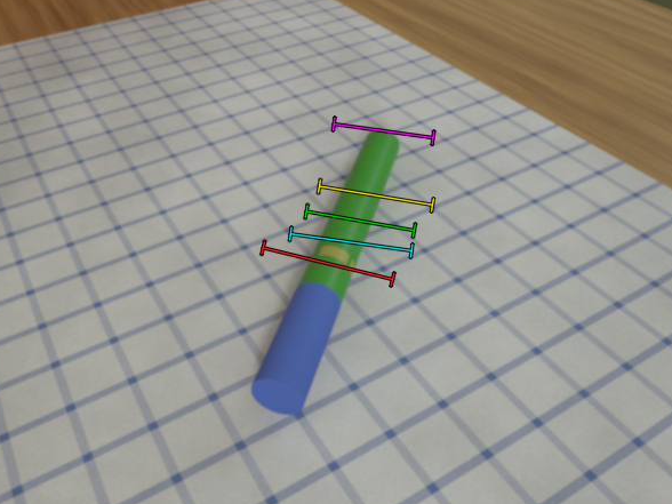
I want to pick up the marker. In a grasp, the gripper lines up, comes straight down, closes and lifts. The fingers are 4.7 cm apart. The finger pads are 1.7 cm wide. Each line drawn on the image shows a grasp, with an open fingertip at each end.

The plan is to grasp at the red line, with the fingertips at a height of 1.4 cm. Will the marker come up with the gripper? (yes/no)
no
